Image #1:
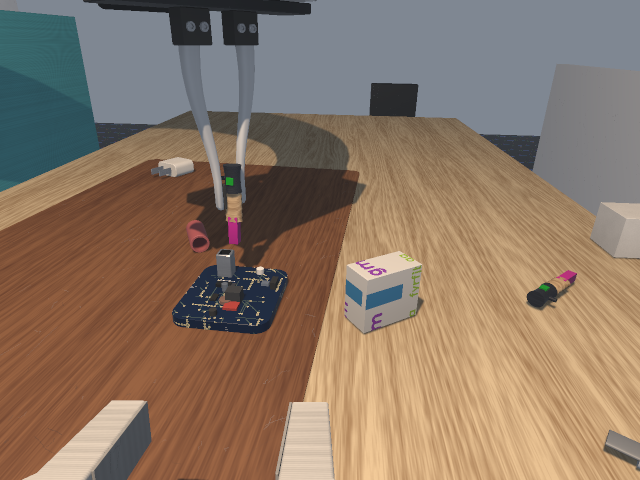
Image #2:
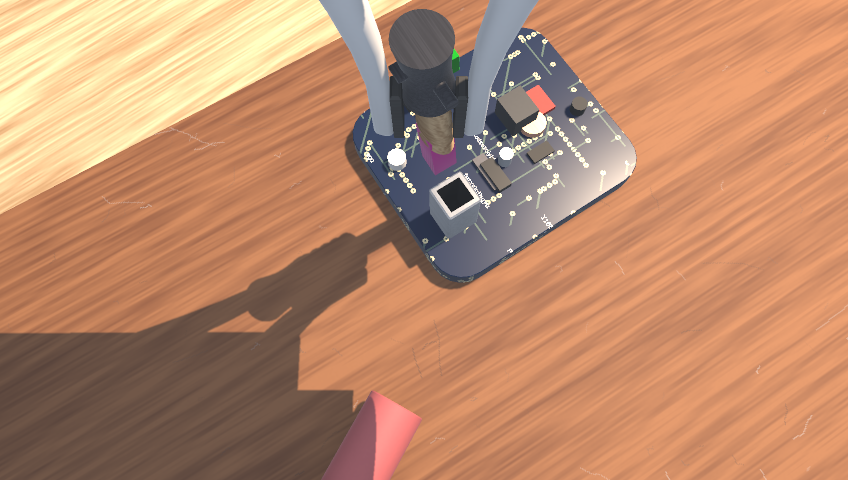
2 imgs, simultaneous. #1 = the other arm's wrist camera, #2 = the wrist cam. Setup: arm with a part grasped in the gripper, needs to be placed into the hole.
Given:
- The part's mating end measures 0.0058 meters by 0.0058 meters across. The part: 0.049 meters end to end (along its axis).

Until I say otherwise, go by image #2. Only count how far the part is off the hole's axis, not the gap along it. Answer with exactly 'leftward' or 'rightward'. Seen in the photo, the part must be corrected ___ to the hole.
rightward

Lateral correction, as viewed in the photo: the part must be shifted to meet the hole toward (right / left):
Right

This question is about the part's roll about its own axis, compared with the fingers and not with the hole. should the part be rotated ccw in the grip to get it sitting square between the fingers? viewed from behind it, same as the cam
no

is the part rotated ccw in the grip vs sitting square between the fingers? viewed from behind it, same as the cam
yes

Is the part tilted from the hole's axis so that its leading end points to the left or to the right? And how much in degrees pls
4° right

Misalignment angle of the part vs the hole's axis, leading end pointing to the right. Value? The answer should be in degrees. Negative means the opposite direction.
4

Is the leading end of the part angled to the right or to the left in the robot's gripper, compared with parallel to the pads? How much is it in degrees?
4° right

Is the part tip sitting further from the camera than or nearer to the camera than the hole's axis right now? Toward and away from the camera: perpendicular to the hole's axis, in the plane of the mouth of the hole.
Further

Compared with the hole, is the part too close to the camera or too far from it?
Too far

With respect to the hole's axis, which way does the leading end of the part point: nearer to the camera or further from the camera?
Further

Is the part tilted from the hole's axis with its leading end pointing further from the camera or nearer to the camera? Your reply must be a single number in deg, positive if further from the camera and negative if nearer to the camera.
3

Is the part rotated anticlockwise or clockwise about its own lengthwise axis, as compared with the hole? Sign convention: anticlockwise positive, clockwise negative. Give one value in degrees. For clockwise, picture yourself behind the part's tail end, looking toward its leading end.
-2

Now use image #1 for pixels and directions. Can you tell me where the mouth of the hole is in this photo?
(225, 252)

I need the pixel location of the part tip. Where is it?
(235, 242)

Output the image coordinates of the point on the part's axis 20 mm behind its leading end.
(233, 212)

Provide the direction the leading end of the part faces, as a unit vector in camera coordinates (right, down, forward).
[-0.03, 0.94, 0.34]

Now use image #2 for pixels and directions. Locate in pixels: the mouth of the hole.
(455, 194)

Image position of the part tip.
(439, 159)

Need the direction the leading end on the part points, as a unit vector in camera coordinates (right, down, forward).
[0.07, 0.26, 0.96]

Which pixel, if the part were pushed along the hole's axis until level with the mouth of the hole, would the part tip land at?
(439, 172)

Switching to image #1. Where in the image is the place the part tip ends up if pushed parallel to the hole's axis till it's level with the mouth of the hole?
(235, 252)

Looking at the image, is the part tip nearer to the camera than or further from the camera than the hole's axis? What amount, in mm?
2.3 mm nearer

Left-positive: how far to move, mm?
6.6 mm

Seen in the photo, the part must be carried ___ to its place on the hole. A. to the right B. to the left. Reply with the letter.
B
